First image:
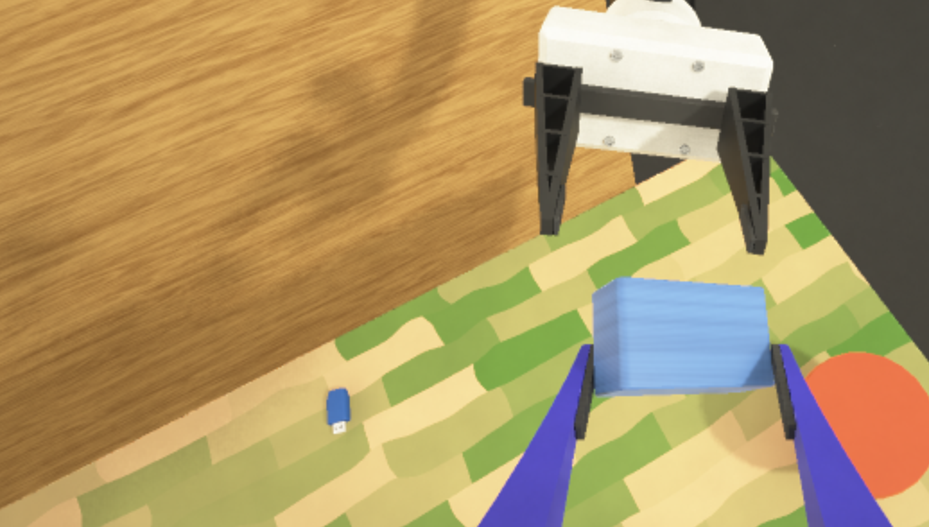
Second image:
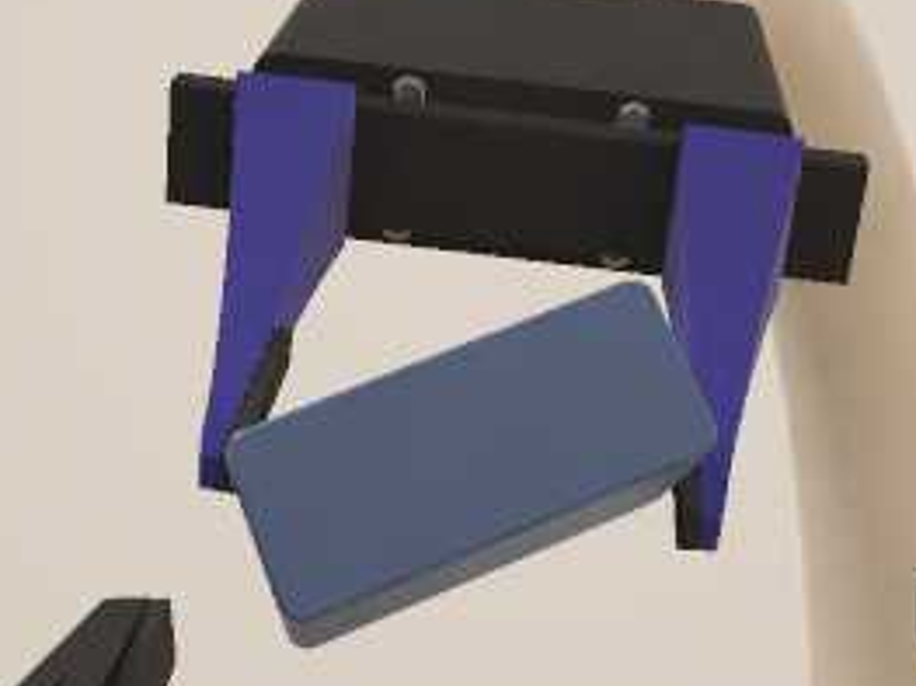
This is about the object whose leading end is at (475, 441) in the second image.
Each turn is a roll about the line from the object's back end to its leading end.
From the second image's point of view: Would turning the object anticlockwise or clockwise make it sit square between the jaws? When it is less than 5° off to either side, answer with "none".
Clockwise
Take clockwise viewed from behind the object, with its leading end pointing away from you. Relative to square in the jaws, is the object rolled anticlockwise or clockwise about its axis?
Clockwise
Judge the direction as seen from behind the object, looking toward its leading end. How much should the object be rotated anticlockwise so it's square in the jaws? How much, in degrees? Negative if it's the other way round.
30
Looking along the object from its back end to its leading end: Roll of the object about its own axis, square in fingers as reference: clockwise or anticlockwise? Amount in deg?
Clockwise, 30°
